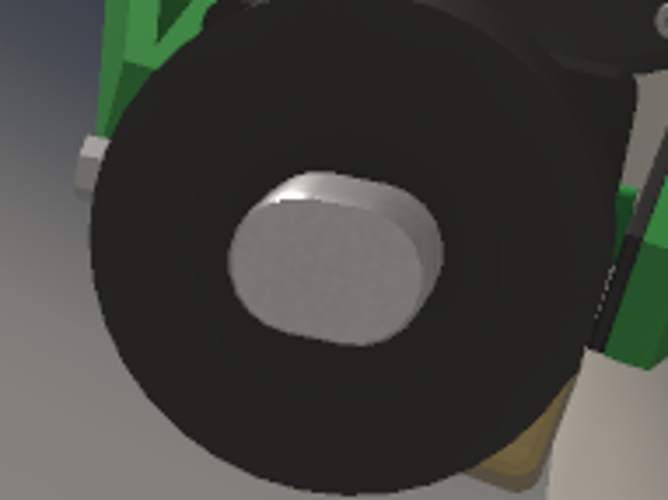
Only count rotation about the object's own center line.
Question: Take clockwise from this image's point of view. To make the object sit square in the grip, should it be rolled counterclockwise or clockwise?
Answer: Clockwise
